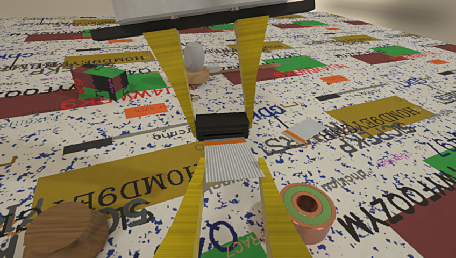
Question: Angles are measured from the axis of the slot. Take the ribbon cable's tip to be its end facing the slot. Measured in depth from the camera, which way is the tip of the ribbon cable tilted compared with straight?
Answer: Away from the camera

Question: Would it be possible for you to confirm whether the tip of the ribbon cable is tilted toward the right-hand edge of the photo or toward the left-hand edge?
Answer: It is tilted toward the left-hand edge.

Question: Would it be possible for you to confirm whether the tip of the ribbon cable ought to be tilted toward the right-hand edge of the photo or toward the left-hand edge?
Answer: It ought to be tilted toward the right-hand edge.

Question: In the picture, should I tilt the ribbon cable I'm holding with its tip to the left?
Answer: No
